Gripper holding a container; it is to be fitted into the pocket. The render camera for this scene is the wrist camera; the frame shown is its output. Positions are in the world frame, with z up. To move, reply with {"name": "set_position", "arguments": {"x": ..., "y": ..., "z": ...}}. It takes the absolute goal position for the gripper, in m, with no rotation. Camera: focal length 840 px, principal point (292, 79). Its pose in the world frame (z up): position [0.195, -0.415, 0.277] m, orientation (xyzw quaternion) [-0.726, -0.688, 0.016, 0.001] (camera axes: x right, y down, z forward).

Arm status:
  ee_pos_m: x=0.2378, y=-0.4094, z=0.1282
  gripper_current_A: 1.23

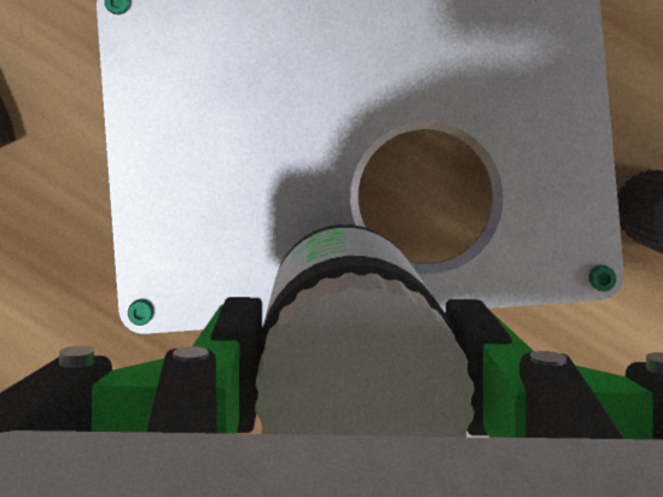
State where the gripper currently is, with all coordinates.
x=0.2378, y=-0.4094, z=0.1282

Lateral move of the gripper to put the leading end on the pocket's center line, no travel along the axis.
{"name": "set_position", "arguments": {"x": 0.2191, "y": -0.3876, "z": 0.1282}}

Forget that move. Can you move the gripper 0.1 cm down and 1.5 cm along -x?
{"name": "set_position", "arguments": {"x": 0.2228, "y": -0.4094, "z": 0.1272}}
